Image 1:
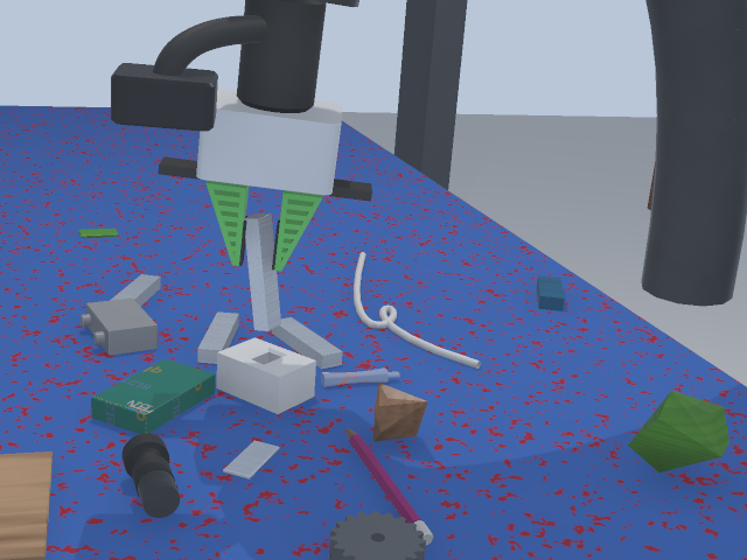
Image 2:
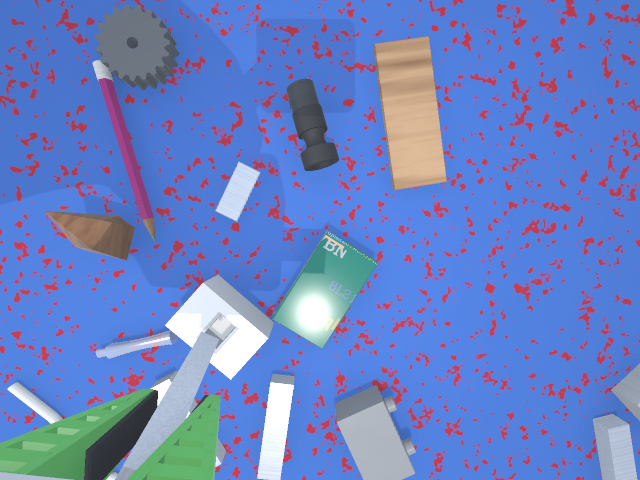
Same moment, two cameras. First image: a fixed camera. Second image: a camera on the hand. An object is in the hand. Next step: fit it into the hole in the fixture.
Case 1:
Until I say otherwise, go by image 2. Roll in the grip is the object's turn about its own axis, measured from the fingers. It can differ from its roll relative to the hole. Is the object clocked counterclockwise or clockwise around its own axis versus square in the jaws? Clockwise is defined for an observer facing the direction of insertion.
clockwise
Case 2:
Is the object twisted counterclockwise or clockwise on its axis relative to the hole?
counterclockwise
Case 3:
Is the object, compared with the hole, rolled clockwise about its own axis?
no
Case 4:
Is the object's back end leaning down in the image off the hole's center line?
yes
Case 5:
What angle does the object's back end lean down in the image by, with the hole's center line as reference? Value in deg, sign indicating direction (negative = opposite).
5
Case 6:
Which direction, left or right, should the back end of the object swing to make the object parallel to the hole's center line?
left
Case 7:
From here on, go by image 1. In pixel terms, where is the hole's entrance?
(266, 355)
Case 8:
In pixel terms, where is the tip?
(268, 326)
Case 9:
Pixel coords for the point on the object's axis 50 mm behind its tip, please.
(260, 245)
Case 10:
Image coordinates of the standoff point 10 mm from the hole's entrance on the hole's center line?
(267, 340)
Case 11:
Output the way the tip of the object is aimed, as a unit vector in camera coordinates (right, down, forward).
[0.07, 0.96, 0.26]
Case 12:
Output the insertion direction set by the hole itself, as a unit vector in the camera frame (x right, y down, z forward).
[-0.07, 0.94, 0.33]
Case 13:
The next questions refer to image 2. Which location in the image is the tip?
(203, 348)
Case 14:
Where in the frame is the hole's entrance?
(217, 333)
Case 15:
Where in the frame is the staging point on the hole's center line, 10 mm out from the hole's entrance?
(210, 340)
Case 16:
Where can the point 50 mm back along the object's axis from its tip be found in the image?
(158, 435)
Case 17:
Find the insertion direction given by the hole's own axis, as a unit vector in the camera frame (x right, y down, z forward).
[-0.03, -0.06, 1.00]
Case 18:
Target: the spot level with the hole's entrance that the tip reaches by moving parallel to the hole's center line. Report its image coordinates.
(216, 332)
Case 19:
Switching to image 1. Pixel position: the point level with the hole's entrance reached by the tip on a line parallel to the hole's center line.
(266, 356)
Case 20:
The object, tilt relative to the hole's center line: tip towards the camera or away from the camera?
towards
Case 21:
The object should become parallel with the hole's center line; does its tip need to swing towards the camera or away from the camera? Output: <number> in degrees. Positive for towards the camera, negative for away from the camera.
-5
